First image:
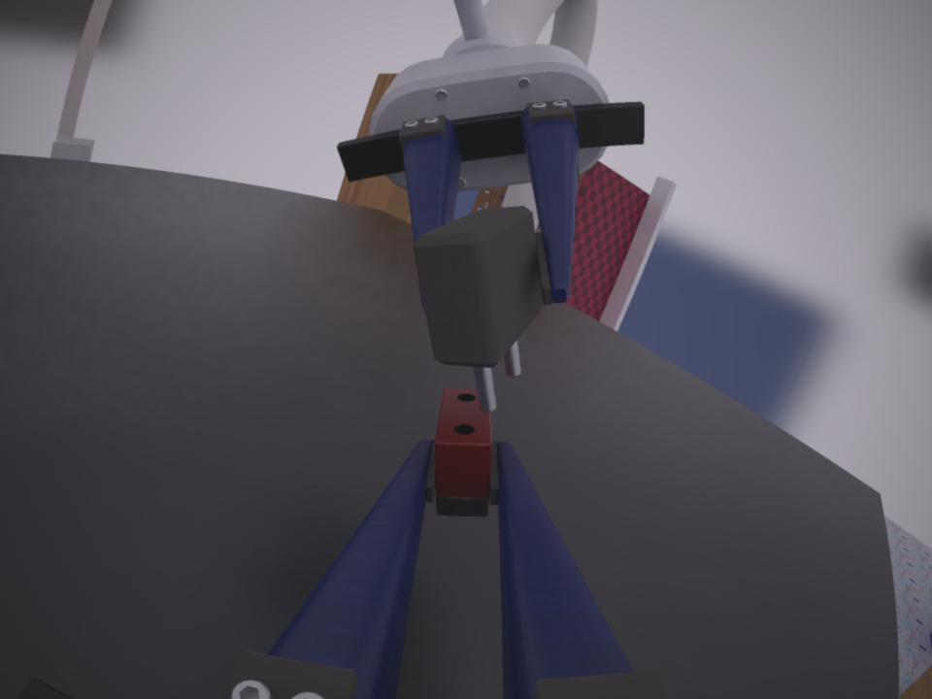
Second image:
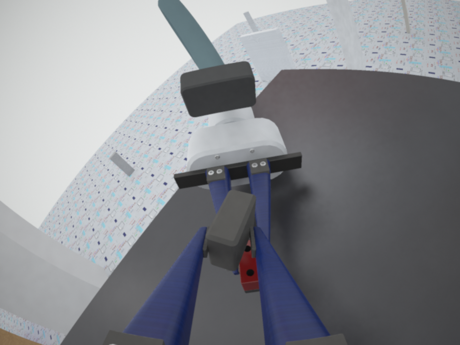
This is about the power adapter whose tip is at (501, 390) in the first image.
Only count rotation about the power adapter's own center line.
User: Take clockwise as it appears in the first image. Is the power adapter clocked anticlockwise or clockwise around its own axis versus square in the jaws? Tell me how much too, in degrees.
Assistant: Clockwise, 19.5 degrees

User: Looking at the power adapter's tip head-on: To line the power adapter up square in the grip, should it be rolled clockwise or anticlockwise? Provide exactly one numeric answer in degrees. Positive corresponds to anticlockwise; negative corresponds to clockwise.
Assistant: -19.5
